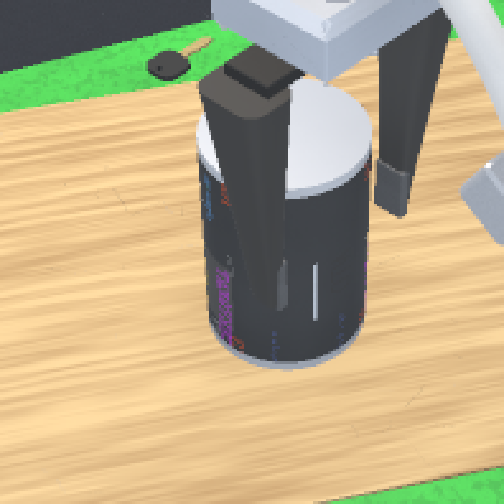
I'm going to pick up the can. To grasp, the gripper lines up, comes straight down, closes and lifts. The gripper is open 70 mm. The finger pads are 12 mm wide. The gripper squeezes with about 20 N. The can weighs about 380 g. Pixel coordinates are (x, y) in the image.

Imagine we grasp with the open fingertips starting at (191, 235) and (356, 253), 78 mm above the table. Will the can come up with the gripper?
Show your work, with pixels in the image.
Way in: clear.
The fingers overlap it by 32 mm from their tips.
They meet a corner or a slope.
That's too steep for friction to hold.
Answer: No.
